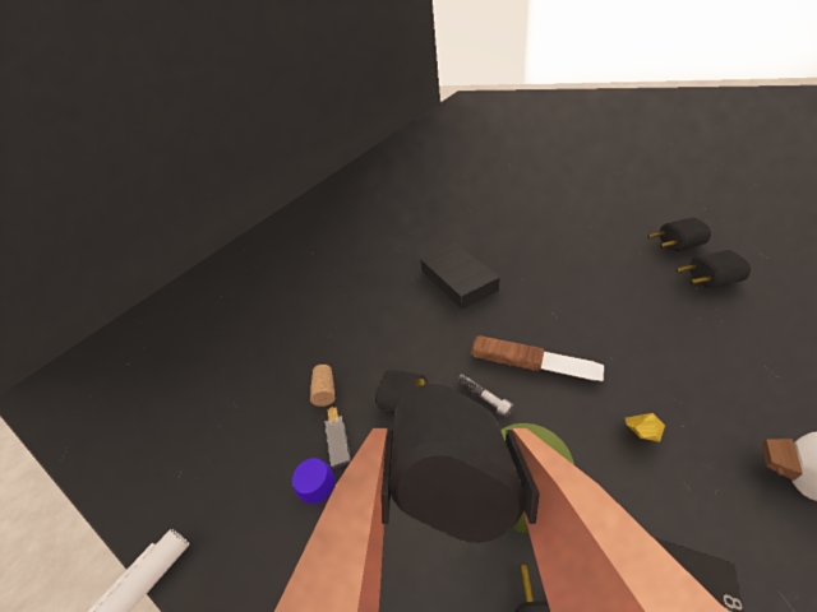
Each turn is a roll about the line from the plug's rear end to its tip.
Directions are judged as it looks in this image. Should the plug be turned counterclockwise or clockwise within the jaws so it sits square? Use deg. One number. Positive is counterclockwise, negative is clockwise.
31
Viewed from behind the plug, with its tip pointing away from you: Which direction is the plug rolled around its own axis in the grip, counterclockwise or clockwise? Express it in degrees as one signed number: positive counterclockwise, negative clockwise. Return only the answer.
-31
